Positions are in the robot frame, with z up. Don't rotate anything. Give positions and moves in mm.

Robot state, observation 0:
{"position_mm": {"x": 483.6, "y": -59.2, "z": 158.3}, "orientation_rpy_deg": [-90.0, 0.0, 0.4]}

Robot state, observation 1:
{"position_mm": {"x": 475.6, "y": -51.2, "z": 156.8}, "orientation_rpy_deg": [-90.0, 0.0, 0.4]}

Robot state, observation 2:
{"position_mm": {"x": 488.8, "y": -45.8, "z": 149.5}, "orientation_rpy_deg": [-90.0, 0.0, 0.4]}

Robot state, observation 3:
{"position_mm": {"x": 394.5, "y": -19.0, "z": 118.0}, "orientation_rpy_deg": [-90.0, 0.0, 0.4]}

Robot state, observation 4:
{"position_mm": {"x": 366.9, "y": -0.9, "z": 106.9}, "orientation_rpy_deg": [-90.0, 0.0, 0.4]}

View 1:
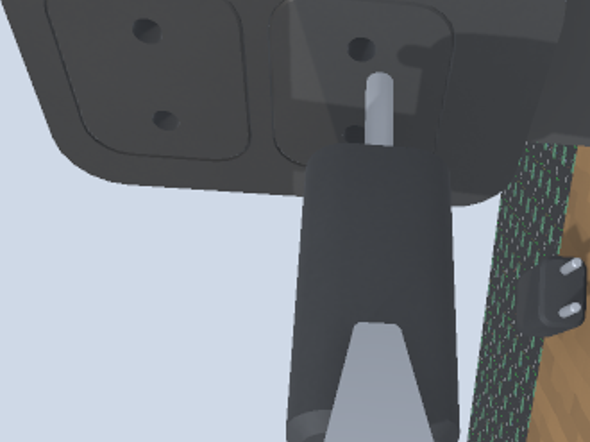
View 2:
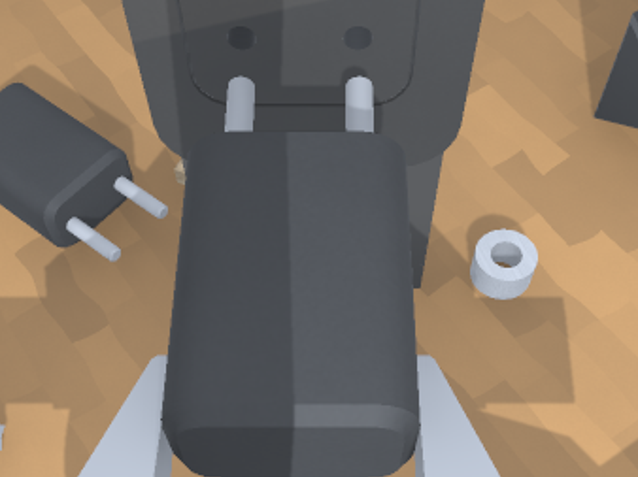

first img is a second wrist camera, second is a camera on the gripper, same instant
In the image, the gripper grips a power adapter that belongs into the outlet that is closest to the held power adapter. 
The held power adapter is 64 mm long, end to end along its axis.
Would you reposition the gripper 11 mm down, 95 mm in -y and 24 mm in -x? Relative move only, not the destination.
{"x": -24.0, "y": -95.0, "z": -11.0}
